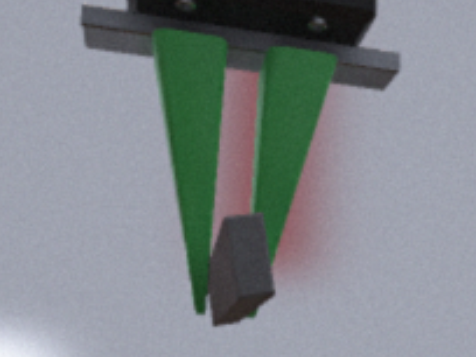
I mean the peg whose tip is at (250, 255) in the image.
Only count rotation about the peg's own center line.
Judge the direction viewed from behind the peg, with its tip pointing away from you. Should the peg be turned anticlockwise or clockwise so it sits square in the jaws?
anticlockwise
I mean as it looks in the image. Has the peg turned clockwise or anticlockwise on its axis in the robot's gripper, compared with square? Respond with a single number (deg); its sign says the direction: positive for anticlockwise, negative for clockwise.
13
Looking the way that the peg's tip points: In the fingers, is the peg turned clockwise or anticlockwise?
clockwise
